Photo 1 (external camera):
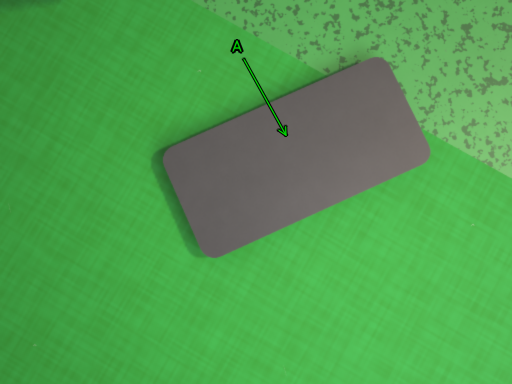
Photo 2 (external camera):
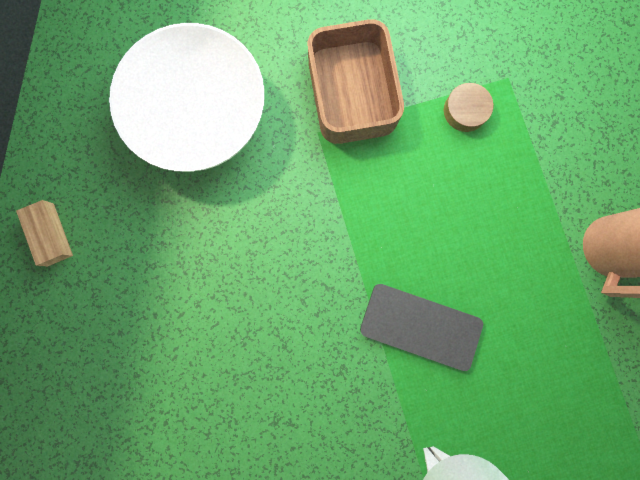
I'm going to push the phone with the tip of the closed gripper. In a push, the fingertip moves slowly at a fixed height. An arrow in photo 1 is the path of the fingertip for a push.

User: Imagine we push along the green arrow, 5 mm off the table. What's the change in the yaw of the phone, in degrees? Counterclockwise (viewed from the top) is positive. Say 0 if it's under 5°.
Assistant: 0
